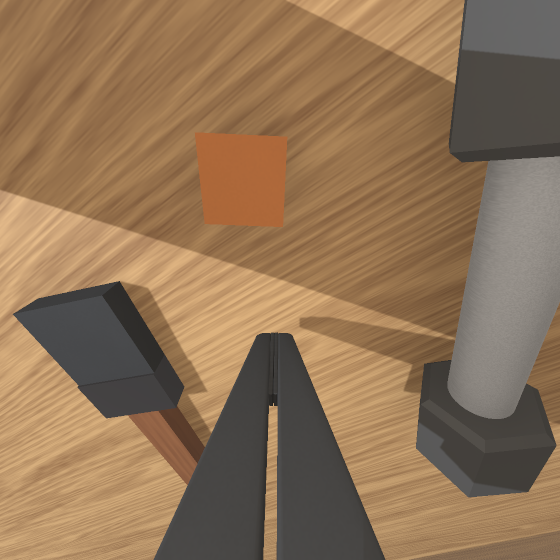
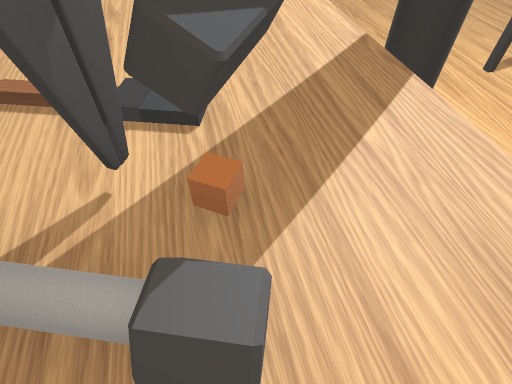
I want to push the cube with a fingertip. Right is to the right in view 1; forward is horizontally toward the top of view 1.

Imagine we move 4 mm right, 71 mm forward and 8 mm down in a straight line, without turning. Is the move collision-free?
No
